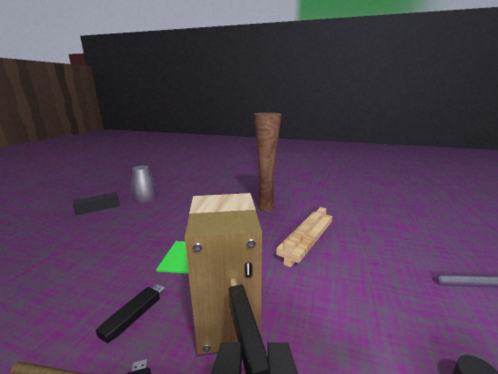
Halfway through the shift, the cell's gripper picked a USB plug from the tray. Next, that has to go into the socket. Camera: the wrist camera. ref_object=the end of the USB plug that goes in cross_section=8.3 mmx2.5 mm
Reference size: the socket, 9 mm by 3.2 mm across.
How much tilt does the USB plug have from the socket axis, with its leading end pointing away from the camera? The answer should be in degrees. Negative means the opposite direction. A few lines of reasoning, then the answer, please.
If it were straight, the USB plug would be seen about 41° from end-on
It's seen about 43° from end-on
Its tail end leans 43 - 41 = 2° away from the camera, so its leading end points towards the camera
Answer: -2
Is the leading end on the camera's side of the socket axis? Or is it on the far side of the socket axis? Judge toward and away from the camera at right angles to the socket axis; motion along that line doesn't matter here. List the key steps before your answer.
Leading end at (233, 284), socket at (248, 270)
Gap along the axis ≈ 0.3 mm
Pushed straight in, it lands at (233, 284)
Its miss has a component of 11.5 px away from the camera
Scale that way ≈ 1.59 px/mm
Offset = 11.5 / 1.59 = 7.2 mm
Answer: far side
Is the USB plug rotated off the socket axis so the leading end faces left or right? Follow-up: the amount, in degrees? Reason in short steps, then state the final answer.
Leading end at (233, 284)
30 mm back along its center line: (247, 335)
If it were straight, that would be at (237, 337)
The difference has a component of 10.5 px right
At about 2.49 px/mm, that's 10.5 / 2.49 = 4.2 mm
Its tail end leans asin(4.2 / 30) = 8° that way, so its leading end points left
Answer: left, 8°
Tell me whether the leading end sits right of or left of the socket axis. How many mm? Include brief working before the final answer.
Leading end at (233, 284), socket at (248, 270)
Gap along the axis ≈ 0.3 mm
Pushed straight in, it lands at (233, 284)
Its miss has a component of 17.0 px left
Scale that way ≈ 1.98 px/mm
Offset = 17.0 / 1.98 = 8.6 mm
Answer: left, 8.6 mm
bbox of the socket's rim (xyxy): [245, 263, 251, 277]
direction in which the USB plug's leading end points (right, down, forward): [-0.27, -0.35, 0.90]
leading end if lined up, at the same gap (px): (248, 270)
